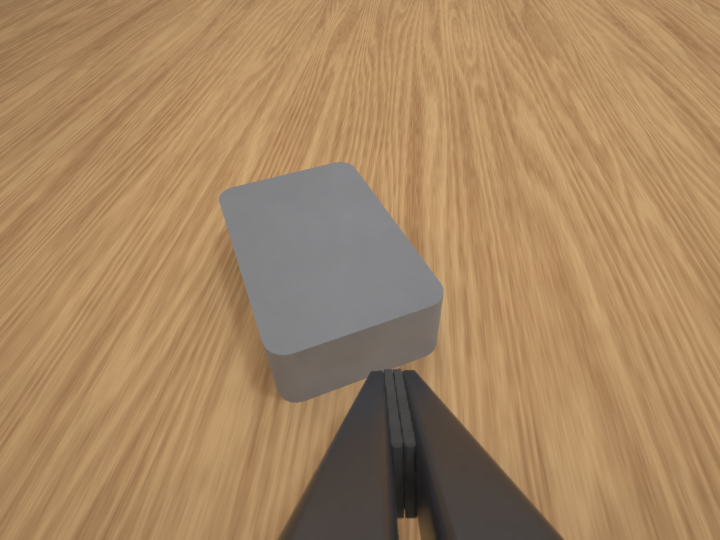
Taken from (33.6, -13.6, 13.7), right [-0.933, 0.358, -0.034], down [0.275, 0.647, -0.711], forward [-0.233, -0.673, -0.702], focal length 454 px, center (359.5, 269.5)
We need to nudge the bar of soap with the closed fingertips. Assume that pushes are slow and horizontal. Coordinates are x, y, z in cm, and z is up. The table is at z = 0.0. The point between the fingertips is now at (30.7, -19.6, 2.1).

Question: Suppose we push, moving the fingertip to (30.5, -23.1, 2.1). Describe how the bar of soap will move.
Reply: It slides along with almost no turn.
